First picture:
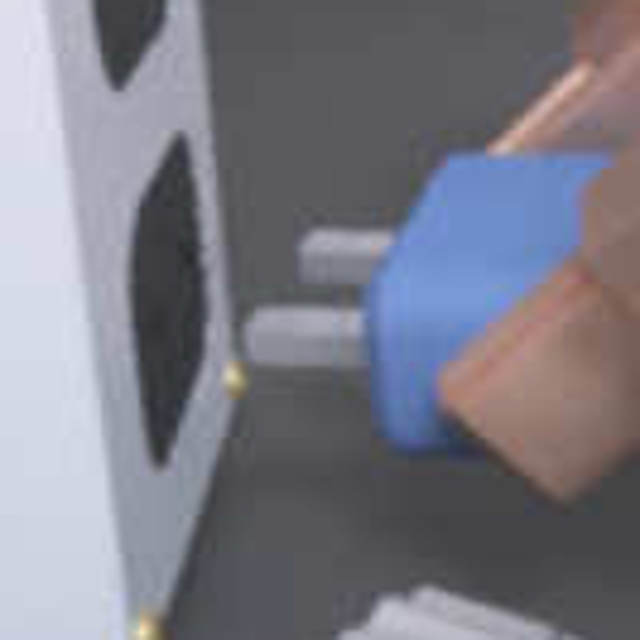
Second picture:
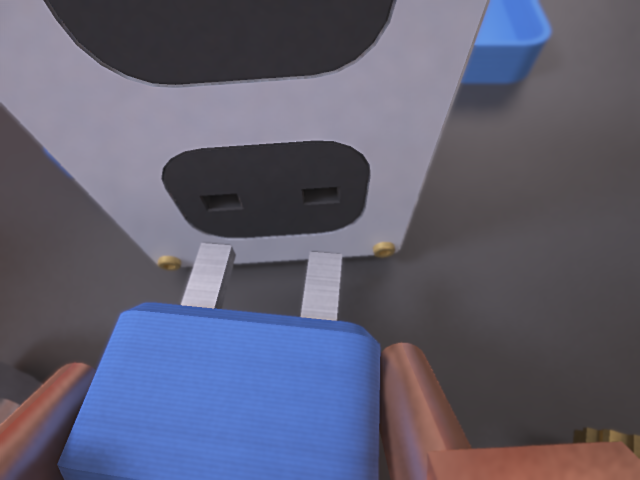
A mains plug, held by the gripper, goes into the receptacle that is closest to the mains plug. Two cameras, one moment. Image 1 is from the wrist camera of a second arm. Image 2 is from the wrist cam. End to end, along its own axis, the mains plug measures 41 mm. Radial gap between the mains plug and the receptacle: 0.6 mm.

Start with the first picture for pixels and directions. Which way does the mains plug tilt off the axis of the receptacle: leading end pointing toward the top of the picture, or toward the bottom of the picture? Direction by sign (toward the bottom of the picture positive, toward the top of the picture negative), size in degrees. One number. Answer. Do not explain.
-1.9

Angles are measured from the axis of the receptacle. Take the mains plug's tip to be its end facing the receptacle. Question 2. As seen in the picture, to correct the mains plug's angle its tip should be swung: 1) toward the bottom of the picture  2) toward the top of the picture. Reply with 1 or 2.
1

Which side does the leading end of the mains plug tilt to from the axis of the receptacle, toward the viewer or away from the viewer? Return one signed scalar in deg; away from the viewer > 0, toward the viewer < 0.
+9.6

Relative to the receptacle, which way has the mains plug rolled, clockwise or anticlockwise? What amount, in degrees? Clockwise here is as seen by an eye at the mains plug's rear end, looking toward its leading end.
anticlockwise, 0.4°

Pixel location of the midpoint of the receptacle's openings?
[172, 296]

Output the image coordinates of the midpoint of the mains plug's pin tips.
[278, 294]

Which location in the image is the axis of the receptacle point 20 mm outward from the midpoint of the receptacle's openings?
[337, 294]

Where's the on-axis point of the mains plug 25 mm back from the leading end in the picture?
[485, 298]

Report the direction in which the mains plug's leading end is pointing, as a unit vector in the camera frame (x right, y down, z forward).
[-0.92, -0.01, 0.39]

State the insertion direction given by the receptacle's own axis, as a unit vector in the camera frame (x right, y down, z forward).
[-0.97, 0.02, 0.23]

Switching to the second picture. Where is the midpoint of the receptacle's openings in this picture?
[271, 199]

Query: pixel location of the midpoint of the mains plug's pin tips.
[272, 251]

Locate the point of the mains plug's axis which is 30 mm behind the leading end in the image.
[238, 416]

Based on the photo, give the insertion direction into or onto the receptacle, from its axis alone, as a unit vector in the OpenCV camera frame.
[-0.05, -0.86, 0.52]

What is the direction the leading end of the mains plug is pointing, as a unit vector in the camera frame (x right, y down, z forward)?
[0.12, -0.83, 0.54]

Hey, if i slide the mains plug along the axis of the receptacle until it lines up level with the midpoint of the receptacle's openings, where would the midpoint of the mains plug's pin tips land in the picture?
[272, 199]

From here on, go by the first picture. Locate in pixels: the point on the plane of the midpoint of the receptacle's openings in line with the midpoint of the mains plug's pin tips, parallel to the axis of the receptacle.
[173, 295]
